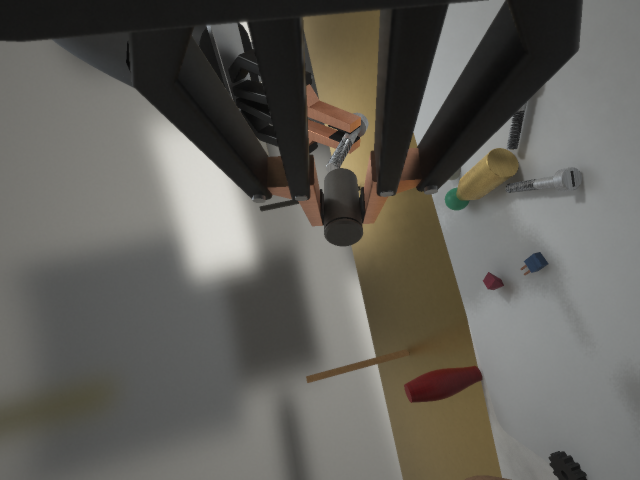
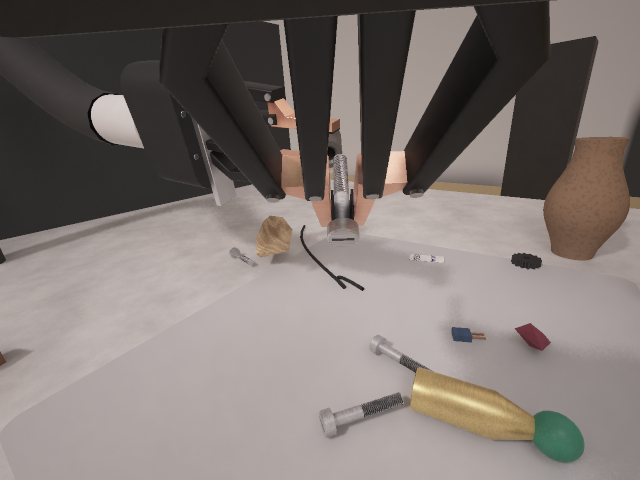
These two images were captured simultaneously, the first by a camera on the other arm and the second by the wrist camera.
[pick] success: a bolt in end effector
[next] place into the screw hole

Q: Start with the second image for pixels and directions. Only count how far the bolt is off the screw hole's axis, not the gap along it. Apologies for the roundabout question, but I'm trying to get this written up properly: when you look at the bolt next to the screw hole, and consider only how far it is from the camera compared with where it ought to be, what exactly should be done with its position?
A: Move it farther from the camera
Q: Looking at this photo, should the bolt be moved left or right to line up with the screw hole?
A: It should be moved left.
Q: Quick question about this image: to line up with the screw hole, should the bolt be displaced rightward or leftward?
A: It should be displaced leftward.
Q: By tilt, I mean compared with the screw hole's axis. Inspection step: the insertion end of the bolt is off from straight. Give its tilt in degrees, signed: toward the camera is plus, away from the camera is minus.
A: 20.8°
